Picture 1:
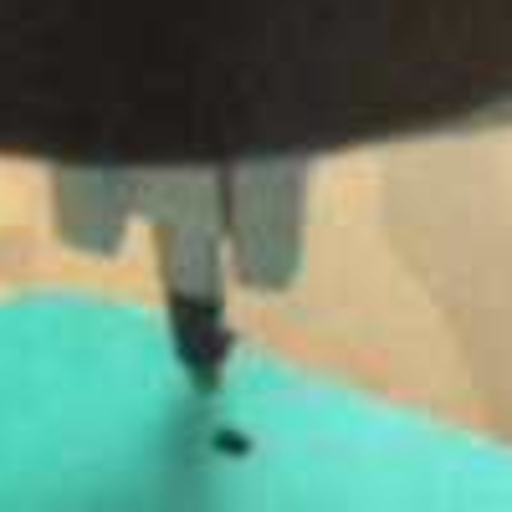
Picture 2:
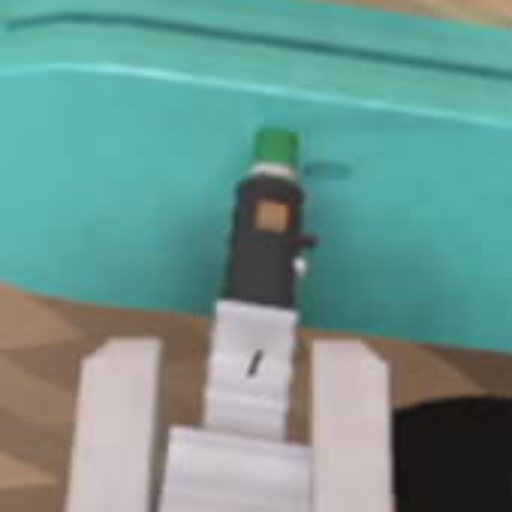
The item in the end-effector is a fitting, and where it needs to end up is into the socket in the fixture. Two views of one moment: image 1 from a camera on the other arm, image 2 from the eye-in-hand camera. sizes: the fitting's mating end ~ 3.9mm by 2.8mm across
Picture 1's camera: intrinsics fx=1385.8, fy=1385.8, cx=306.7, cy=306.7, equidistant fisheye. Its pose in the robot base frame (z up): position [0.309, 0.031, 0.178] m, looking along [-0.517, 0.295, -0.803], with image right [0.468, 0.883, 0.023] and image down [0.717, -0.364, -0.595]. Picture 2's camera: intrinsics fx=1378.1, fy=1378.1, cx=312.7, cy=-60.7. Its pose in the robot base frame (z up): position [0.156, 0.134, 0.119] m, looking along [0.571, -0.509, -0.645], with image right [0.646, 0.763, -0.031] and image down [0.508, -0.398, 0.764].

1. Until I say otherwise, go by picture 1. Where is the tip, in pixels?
[206, 381]

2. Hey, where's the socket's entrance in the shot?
[232, 442]

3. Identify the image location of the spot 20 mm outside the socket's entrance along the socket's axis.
[227, 332]

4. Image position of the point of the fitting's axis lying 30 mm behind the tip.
[179, 193]

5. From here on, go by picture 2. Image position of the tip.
[276, 136]

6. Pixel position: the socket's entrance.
[327, 171]

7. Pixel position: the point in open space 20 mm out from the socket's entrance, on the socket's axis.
[321, 380]

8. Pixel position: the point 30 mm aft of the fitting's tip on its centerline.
[237, 476]

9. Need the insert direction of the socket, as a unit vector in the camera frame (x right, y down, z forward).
[0.03, -0.76, 0.64]

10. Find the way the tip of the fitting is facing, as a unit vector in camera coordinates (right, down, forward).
[0.08, -0.76, 0.65]

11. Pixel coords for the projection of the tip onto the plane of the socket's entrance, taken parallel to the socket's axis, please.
[277, 131]

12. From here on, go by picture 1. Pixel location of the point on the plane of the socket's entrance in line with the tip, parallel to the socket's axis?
[206, 383]

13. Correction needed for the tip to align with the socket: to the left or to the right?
Right

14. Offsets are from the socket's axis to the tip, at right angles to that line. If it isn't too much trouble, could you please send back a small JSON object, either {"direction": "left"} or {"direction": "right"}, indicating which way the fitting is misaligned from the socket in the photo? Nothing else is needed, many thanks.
{"direction": "left"}

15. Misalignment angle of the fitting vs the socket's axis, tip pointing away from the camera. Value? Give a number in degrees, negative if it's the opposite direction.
-1.4

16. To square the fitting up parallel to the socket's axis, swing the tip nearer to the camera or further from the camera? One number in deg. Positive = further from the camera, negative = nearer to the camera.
1.4

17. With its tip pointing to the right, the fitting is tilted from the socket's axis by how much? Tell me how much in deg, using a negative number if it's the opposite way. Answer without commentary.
2.6

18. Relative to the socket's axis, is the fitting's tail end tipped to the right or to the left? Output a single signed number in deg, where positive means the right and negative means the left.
-2.6

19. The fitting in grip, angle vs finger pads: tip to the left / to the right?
Right

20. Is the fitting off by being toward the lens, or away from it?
Away from the lens, 7.6 mm.

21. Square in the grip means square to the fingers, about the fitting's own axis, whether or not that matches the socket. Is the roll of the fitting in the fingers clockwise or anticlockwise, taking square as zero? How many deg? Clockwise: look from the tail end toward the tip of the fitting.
Unclear from this view: probably between 24.0° clockwise and 6.0° anticlockwise. I'd look again from closer, or from another side.

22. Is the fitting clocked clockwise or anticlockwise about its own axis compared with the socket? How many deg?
Hard to tell from this view: somewhere between 8.0° clockwise and 22.0° anticlockwise. A closer look or another angle would help.

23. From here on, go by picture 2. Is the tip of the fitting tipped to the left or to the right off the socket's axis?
Right
